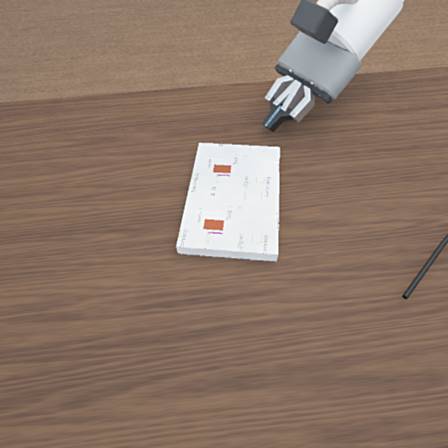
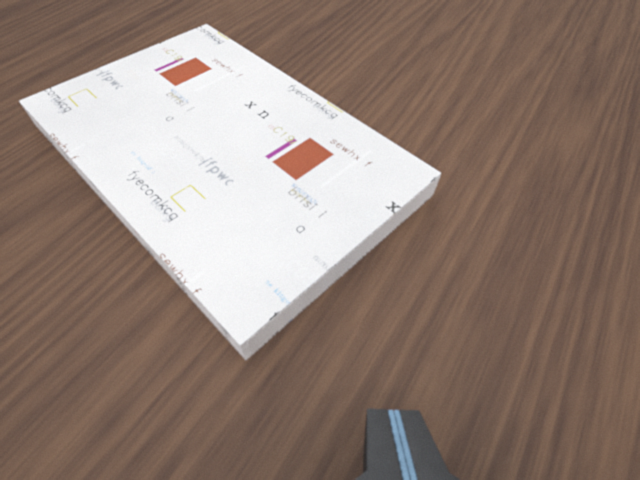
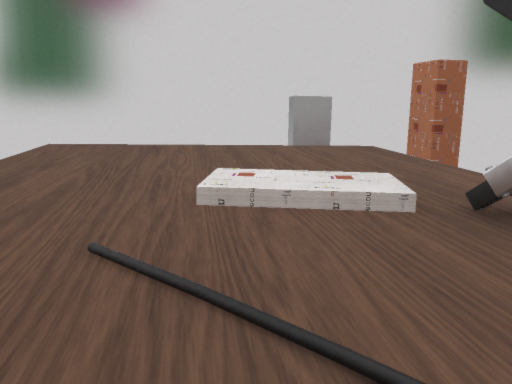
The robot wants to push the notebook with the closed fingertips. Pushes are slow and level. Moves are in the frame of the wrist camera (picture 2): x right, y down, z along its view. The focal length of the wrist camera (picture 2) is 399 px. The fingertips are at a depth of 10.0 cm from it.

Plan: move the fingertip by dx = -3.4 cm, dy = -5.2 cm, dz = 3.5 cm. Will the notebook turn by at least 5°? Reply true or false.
false

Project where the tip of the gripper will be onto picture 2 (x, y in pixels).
(273, 229)

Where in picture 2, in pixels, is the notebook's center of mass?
(220, 147)

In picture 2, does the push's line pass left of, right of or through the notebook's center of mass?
Through it
